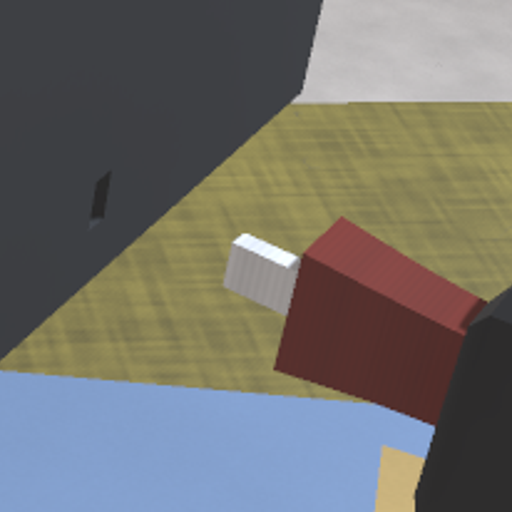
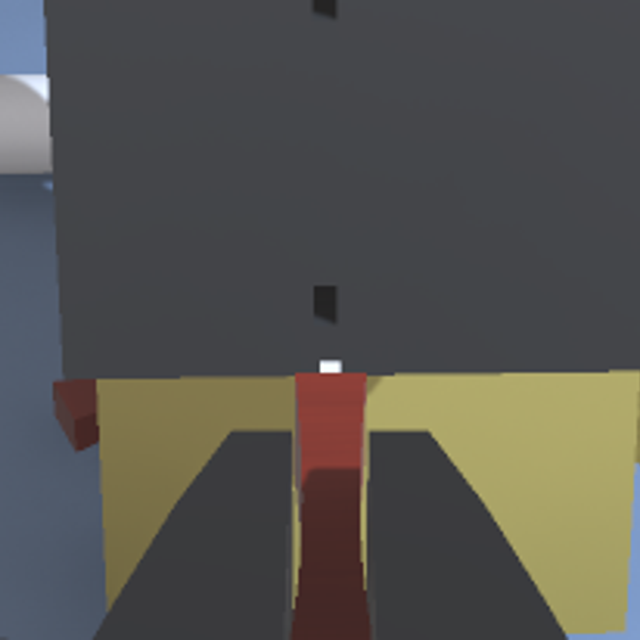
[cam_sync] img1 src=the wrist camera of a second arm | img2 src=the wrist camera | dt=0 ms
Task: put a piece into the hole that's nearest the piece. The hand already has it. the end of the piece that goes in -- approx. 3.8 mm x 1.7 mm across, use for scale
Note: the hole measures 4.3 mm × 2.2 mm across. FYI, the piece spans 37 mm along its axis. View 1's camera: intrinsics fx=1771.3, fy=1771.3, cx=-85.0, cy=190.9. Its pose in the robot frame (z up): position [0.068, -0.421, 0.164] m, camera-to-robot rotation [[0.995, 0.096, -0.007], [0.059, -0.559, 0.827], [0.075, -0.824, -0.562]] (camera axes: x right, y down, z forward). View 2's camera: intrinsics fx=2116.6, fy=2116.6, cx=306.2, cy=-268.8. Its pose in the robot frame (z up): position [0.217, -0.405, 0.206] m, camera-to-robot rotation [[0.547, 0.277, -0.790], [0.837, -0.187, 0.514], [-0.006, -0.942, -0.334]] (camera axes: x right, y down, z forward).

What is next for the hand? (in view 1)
It's lined up and straight, so guide it straight in.
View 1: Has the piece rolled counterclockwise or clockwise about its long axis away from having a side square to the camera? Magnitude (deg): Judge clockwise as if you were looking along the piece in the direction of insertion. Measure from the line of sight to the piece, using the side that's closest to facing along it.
counterclockwise, 36 deg
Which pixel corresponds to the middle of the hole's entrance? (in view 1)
(100, 200)
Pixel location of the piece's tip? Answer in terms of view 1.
(232, 259)
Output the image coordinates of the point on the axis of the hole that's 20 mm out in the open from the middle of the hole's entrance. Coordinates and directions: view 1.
(353, 313)
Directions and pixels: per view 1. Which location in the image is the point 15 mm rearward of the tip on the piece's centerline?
(432, 351)
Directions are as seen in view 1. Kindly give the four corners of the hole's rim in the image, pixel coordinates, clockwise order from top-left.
(96, 182), (111, 169), (103, 218), (88, 231)
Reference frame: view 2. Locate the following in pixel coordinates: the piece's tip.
(329, 379)
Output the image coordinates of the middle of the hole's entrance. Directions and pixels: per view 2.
(325, 305)
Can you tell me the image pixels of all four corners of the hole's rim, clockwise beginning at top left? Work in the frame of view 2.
(313, 285), (337, 285), (337, 325), (313, 325)
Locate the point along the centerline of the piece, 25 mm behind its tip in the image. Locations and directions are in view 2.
(330, 585)
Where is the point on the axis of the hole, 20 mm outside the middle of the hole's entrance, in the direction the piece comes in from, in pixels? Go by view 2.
(331, 448)
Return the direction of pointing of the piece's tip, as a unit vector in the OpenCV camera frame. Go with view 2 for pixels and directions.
[0.01, -0.33, 0.94]
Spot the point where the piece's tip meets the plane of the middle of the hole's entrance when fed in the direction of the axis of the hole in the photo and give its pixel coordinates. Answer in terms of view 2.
(326, 305)
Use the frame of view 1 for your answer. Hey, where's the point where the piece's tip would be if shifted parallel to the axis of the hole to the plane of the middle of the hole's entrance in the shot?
(100, 200)
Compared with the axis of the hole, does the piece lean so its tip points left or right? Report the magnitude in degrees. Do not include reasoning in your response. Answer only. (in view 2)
right, 1 deg
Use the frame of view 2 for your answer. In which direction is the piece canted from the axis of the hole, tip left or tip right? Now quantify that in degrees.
right, 1 deg
